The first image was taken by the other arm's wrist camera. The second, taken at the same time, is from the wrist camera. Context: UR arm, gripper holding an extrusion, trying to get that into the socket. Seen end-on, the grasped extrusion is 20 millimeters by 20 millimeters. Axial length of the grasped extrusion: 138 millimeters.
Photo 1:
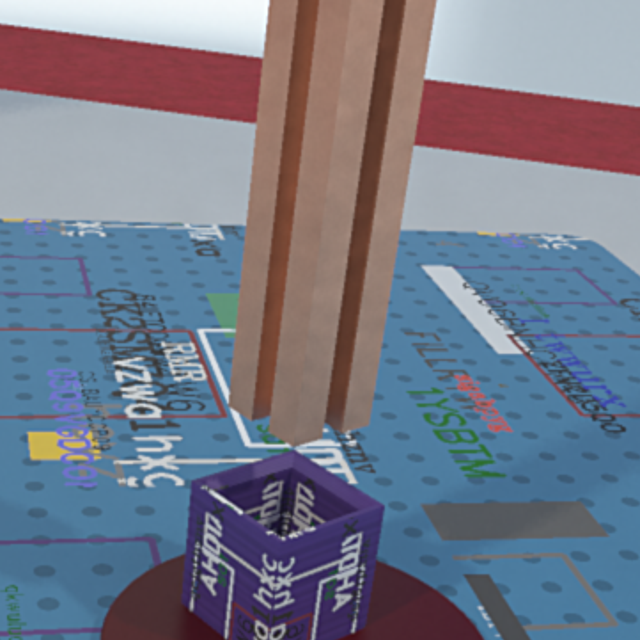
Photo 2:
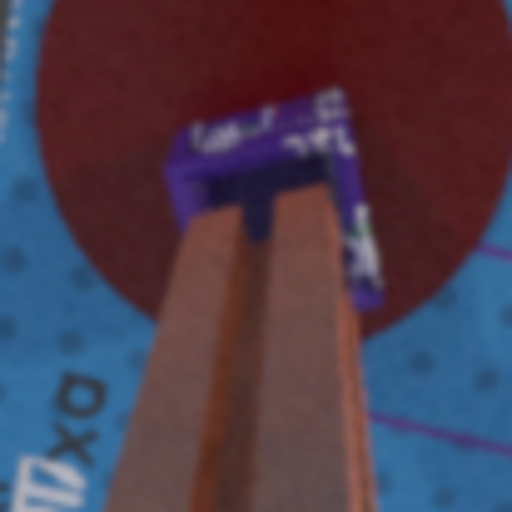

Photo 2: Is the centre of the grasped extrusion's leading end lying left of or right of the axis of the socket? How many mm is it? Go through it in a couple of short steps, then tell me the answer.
Tip at (274, 270), socket at (277, 239)
Gap along the axis ≈ 17.6 mm
Pushed straight in, it lands at (276, 237)
Its miss has a component of 0.6 px left
Scale that way ≈ 6.41 px/mm
Offset = 0.6 / 6.41 = 0.1 mm
Final answer: 0.1 mm left
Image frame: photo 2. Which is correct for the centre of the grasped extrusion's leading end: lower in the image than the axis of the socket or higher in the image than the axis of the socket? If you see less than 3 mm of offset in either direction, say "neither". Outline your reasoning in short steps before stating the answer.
Tip at (274, 270), socket at (277, 239)
Gap along the axis ≈ 17.6 mm
Pushed straight in, it lands at (276, 237)
Its miss has a component of 1.2 px up in the image
Scale that way ≈ 6.49 px/mm
Offset = 1.2 / 6.49 = 0.2 mm
Final answer: neither
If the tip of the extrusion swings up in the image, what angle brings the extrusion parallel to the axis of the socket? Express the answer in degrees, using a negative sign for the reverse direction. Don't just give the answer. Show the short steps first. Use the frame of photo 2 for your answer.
Tip at (274, 270)
50 mm back along its center line: (266, 395)
If it were straight, that would be at (268, 397)
The difference has a component of 1.7 px up in the image
At about 8.43 px/mm, that's 1.7 / 8.43 = 0.2 mm
Its back end leans asin(0.2 / 50) = 0° that way
Final answer: 0
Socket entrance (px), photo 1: (287, 492)
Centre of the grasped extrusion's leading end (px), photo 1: (298, 415)
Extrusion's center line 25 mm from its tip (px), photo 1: (313, 296)
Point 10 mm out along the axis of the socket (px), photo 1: (293, 449)
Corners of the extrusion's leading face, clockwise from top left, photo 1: (227, 406), (302, 386), (369, 425), (293, 447)
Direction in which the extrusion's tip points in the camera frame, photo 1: [-0.10, 0.87, 0.49]
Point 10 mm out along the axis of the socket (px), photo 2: (276, 256)
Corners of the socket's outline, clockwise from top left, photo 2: (191, 185), (331, 150), (359, 290), (226, 321)
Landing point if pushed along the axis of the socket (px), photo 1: (288, 493)
